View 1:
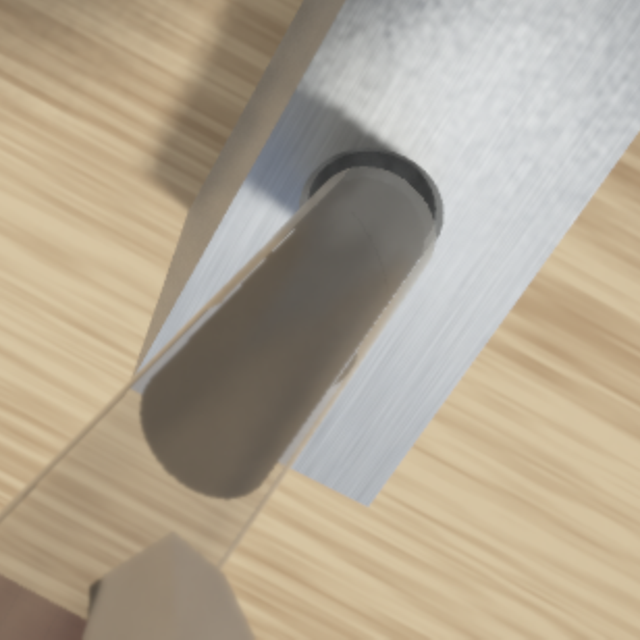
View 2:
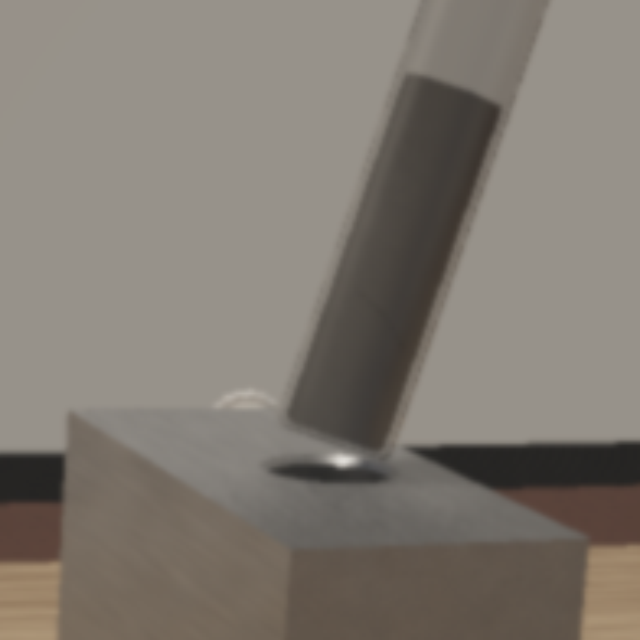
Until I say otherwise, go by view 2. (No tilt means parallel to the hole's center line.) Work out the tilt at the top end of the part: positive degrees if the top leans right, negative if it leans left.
+15°
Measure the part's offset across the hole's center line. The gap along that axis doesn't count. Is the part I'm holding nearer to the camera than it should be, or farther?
It's nearer than it should be.
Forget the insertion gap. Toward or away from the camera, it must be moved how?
Away from the camera
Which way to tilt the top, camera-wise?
Toward the camera.
